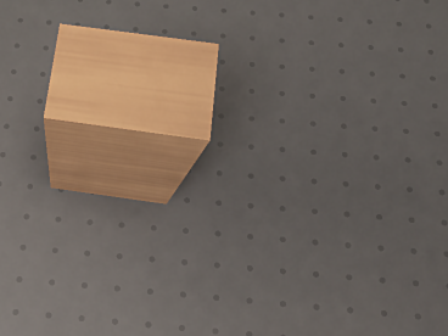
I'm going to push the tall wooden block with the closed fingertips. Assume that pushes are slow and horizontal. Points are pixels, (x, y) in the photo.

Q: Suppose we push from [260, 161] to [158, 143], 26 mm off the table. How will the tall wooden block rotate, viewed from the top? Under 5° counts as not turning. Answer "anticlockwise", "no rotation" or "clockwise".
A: no rotation
